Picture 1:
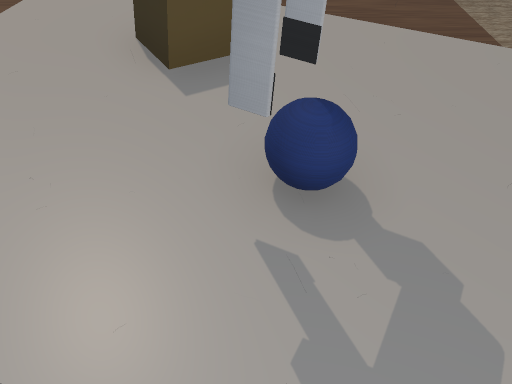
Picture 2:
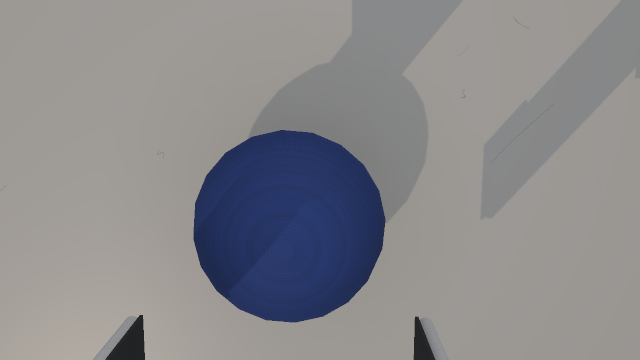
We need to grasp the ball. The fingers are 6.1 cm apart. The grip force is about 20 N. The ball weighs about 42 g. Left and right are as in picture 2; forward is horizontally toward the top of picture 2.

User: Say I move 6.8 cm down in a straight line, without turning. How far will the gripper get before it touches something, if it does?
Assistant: About 5.7 cm
